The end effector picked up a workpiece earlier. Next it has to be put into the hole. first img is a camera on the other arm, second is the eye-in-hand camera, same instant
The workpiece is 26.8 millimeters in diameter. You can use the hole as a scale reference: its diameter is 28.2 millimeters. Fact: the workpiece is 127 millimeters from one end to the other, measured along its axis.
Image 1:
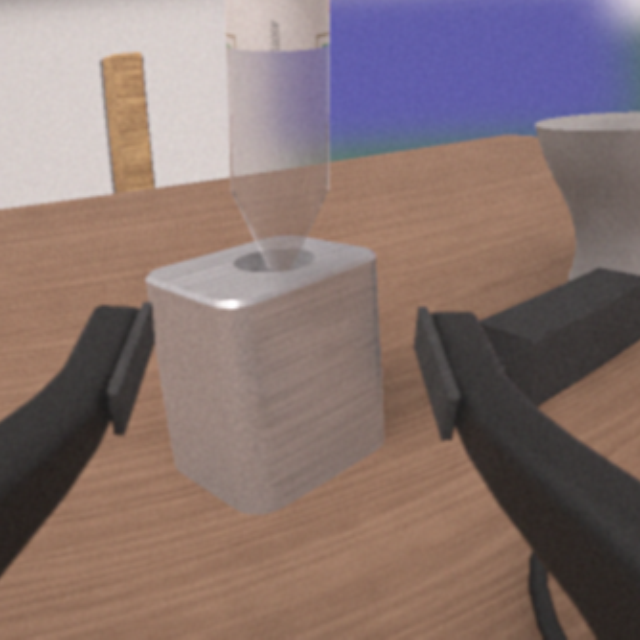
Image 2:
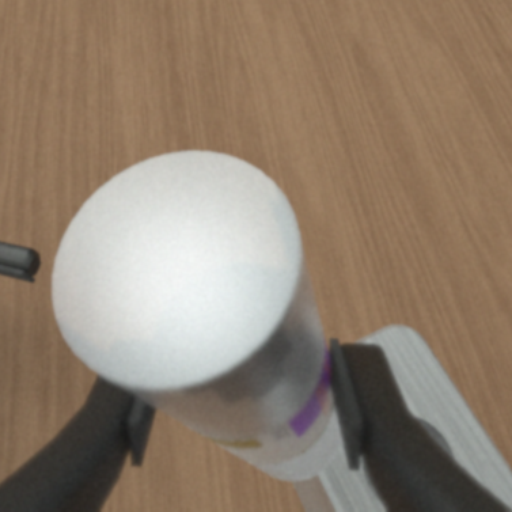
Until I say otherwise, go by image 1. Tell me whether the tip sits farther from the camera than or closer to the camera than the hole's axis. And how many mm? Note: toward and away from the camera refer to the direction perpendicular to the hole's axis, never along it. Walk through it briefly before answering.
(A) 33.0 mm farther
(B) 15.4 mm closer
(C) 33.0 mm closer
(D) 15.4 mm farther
Image 1: tip at (280, 267), hole at (274, 259)
Image 2: tip at (301, 437), hole at (409, 464)
Let g be the gap along the axis, d the offset away from image 1's camera, and s the offset to the right in image 1
s ≈ 1.7 mm
In image 1 it looks -2.2 mm out along the axis: 0.96 g + 0.27 d = -2.2
In image 2 it looks -24.1 mm out along the axis: 0.28 g + 0.76 d - 0.59 s = -24.1
Solving: g = 7.0 mm, d = -33.0 mm
=> C
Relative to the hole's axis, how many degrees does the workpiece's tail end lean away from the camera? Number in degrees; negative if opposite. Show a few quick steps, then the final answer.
If it were straight, the workpiece would be seen about 74° from end-on
It's seen about 63° from end-on
Its tail end leans 74 - 63 = 11° closer to the camera, so its tip points farther from the camera
=> -11
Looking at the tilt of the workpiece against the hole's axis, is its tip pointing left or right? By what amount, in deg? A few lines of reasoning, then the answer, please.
Tip at (280, 267)
50 mm back along its center line: (278, 95)
If it were straight, that would be at (265, 92)
The difference has a component of 11.9 px right
At about 3.71 px/mm, that's 11.9 / 3.71 = 3.2 mm
Its tail end leans asin(3.2 / 50) = 4° that way, so its tip points left
=> 4° left
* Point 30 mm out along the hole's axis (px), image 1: (266, 172)
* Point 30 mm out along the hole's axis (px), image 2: (438, 448)
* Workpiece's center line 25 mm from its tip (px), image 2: (291, 422)
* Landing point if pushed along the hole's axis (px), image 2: (299, 441)
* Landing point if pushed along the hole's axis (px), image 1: (282, 290)
